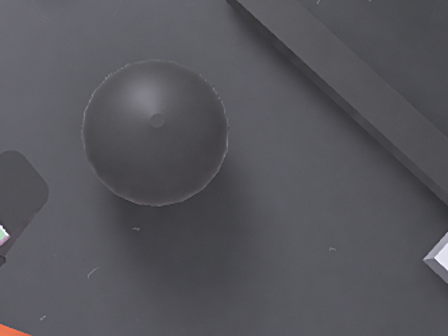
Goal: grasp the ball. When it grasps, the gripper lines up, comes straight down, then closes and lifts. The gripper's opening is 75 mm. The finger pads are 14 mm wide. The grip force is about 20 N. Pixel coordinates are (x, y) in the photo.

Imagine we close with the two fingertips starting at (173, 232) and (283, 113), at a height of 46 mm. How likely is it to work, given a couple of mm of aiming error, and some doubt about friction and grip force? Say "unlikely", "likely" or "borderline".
unlikely
